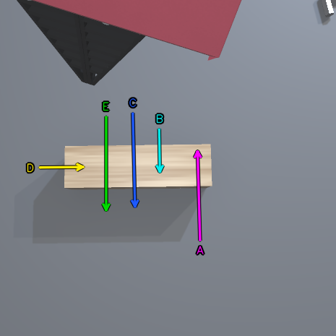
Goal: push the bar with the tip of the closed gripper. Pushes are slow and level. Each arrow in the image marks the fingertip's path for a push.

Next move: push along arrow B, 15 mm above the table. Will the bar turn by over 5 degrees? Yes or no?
Yes
